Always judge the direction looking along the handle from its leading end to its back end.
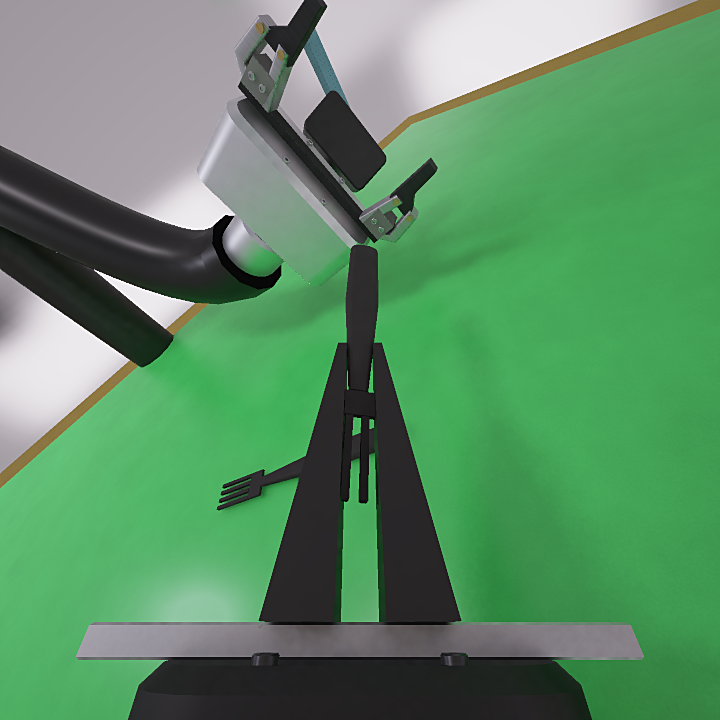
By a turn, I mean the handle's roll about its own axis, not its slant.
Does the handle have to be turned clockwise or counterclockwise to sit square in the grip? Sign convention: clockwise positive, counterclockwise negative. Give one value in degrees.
10
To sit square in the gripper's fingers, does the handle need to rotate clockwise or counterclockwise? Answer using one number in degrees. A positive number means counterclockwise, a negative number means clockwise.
-10
